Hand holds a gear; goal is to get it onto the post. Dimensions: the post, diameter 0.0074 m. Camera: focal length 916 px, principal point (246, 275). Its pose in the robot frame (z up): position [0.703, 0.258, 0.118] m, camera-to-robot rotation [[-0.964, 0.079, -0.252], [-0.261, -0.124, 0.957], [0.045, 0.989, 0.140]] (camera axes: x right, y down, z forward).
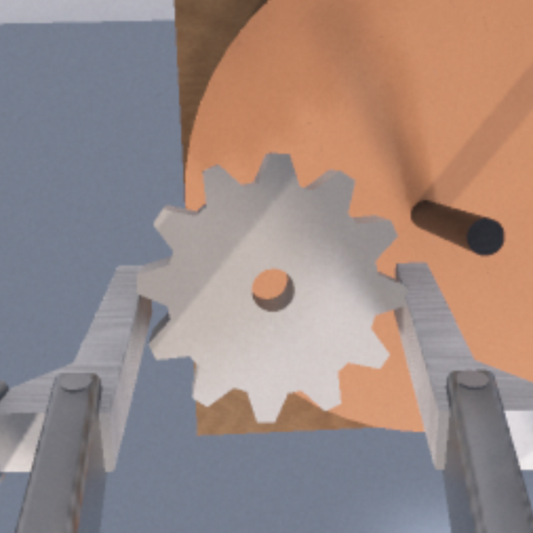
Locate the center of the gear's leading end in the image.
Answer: (267, 279)

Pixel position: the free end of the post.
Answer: (485, 237)

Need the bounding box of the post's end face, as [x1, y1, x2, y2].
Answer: [467, 218, 504, 256]

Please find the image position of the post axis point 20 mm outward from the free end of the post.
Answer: (516, 248)

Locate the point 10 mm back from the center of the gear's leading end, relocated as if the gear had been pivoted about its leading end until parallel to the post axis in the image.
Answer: (268, 287)

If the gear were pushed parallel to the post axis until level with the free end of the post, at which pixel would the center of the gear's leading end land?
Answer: (267, 277)

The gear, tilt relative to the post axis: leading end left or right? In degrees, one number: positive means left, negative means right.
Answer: 2

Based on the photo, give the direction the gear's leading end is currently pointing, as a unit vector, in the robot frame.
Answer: [-0.22, 0.98, 0.01]

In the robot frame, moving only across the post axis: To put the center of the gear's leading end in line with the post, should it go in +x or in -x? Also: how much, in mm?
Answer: 41 mm -x

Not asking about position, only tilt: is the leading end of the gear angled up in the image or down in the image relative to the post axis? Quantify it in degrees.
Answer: 1° down

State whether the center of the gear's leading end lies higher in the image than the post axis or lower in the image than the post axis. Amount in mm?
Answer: 8 mm lower

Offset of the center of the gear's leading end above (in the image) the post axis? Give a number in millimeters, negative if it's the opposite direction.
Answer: -8

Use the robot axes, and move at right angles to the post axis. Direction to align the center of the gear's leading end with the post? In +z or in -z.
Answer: -z

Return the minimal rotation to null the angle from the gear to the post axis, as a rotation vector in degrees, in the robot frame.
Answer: [-1, 0, 2]
